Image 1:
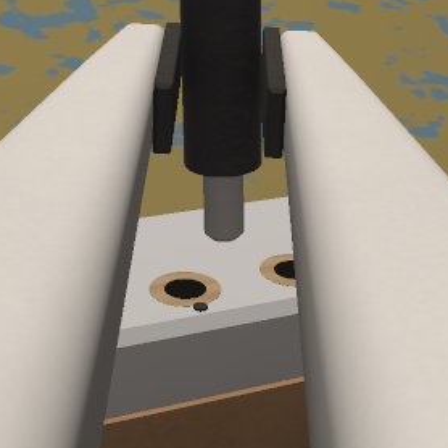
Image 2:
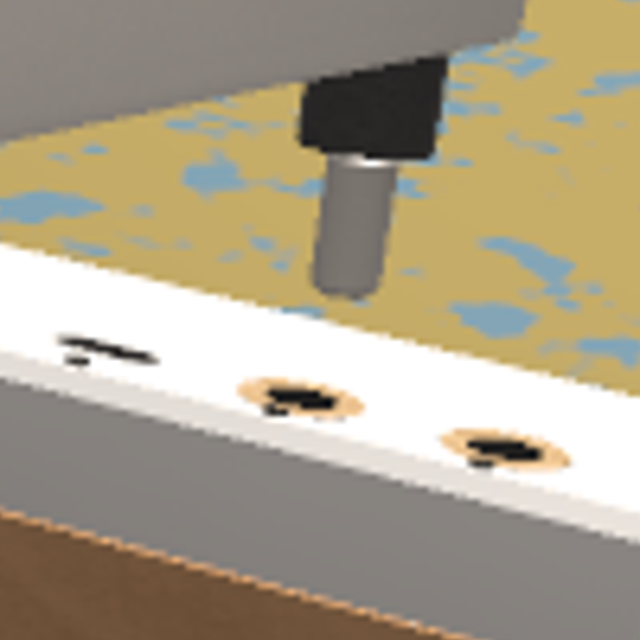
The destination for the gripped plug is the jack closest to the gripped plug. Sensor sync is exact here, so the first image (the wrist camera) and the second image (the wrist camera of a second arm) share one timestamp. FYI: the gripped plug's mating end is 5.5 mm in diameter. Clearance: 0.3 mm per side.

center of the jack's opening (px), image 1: (185, 288)
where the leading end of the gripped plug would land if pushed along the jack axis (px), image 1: (221, 300)
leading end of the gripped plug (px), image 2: (343, 293)
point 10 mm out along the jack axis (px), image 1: (187, 225)
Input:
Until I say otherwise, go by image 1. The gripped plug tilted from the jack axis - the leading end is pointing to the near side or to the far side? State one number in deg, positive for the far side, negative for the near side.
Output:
0
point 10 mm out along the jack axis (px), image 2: (324, 274)
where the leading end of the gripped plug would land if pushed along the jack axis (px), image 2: (319, 421)
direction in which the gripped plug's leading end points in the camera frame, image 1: [0.00, 0.94, 0.33]
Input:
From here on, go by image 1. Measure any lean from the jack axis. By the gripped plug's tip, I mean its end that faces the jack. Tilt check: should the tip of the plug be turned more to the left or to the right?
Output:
left
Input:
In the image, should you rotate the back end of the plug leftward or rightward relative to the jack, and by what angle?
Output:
Rightward, 3°
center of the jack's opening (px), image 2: (301, 398)
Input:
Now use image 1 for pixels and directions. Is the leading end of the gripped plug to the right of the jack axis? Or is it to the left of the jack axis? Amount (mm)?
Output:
right, 5 mm
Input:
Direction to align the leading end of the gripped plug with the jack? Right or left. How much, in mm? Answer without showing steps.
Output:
left, 5 mm
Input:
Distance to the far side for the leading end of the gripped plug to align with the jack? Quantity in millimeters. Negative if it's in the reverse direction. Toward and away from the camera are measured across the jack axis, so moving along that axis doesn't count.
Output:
3
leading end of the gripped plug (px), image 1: (224, 236)
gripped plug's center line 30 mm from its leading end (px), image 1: (220, 26)
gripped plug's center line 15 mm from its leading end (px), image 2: (373, 92)
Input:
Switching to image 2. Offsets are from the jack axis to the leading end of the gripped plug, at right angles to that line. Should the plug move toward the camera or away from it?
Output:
away
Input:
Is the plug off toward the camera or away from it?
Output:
toward
